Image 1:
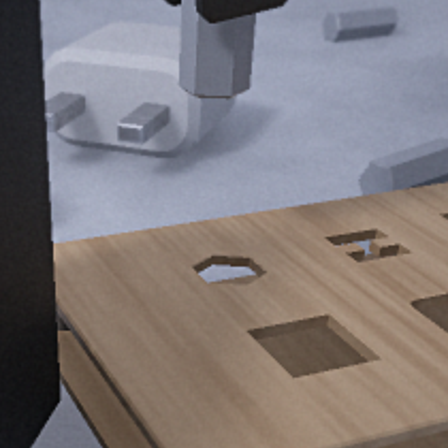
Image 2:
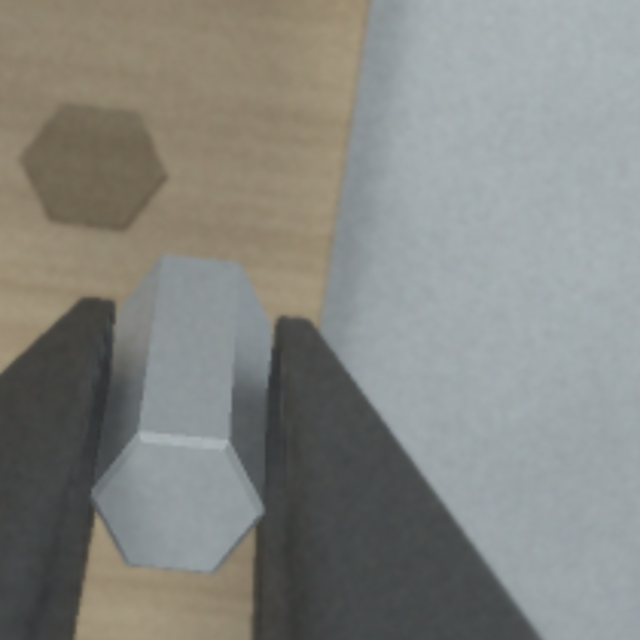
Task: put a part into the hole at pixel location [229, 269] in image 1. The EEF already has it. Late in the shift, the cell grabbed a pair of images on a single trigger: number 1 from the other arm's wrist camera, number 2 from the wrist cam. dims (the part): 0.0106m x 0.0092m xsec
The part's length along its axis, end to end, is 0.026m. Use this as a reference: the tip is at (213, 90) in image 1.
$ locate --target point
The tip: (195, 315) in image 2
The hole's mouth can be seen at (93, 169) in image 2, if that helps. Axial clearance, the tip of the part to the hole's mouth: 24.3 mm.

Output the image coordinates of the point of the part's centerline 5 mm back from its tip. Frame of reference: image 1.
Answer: (216, 53)
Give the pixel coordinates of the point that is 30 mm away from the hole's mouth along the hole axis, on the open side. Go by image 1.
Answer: (246, 63)
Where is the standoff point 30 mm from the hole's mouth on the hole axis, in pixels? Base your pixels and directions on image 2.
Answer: (55, 337)
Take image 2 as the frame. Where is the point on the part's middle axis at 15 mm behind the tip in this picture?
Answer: (185, 418)
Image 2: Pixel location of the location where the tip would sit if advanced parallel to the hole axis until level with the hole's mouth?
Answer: (208, 182)
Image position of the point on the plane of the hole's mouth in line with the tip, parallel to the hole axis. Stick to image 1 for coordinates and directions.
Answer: (204, 246)
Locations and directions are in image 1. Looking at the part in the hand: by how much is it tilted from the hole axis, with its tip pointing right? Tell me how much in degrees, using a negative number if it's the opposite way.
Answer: 0.0
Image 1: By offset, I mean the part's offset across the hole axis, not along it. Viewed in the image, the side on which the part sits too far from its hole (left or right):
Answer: Left
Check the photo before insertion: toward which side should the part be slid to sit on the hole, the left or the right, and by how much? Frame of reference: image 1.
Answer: The right, 4 mm
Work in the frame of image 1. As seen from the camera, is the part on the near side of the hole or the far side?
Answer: far
